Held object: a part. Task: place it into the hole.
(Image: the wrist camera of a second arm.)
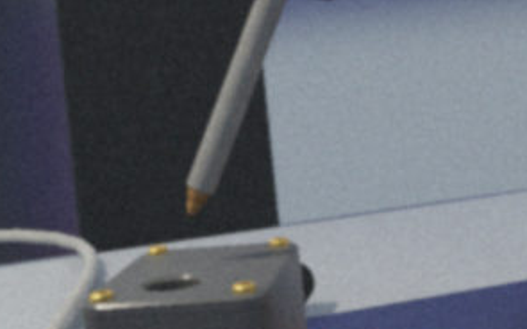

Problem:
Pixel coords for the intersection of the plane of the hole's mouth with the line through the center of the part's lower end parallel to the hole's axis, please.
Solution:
[192, 264]
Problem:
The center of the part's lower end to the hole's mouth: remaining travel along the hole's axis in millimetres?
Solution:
12 mm
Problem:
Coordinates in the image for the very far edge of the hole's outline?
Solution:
[172, 276]
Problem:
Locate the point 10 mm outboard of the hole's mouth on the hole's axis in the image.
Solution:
[169, 242]
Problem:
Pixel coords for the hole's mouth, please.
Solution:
[173, 282]
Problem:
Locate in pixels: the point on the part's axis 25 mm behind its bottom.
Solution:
[221, 133]
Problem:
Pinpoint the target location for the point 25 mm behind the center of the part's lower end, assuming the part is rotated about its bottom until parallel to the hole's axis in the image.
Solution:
[178, 126]
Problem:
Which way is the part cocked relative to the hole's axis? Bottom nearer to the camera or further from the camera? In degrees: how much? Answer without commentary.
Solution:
further, 8°
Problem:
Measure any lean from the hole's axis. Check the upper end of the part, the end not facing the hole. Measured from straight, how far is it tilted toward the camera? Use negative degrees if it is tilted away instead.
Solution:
8°
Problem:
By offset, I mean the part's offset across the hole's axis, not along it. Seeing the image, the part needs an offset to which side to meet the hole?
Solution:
The left
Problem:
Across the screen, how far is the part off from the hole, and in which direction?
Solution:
5 mm to the right
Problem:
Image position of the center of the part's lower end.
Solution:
[188, 221]
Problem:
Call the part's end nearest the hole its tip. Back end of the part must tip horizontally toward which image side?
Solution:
Left
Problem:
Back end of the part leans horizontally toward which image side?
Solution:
Right
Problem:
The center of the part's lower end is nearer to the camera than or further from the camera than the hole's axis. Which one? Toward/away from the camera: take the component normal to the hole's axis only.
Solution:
further
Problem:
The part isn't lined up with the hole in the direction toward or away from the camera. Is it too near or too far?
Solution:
Too far
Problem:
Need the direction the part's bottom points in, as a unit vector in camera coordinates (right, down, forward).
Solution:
[-0.35, 0.93, 0.10]
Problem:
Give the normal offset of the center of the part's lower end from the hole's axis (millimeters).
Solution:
19 mm
